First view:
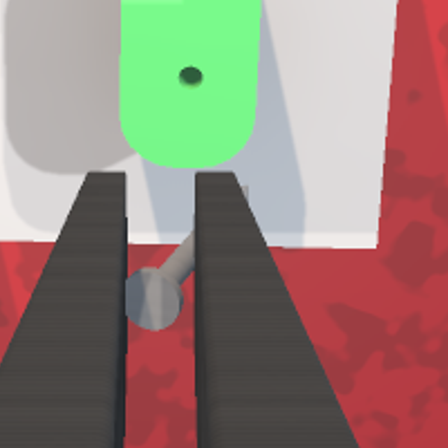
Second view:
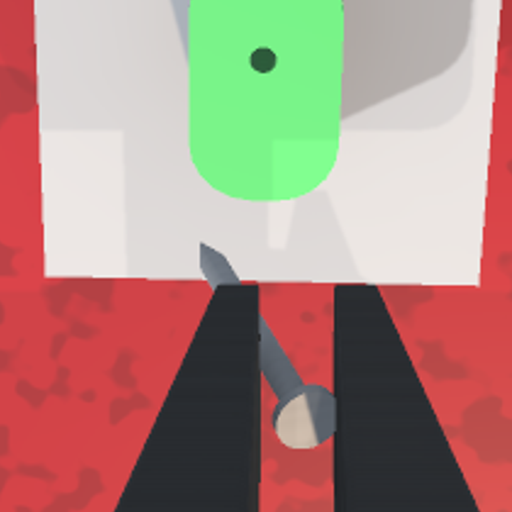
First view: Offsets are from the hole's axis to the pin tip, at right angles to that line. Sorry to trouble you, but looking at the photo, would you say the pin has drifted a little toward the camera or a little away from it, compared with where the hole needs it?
toward
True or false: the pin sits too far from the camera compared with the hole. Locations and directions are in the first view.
False
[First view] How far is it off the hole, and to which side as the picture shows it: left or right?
4.9 mm to the right
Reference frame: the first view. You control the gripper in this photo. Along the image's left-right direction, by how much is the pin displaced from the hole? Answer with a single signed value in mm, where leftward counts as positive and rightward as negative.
-4.9 mm
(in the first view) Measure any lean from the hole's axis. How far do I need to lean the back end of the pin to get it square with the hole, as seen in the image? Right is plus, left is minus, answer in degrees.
19°
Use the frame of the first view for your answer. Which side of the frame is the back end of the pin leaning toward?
Left
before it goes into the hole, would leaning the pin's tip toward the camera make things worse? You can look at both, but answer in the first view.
no
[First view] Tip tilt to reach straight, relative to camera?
5° toward the camera.
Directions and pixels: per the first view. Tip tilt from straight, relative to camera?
5° away from the camera.
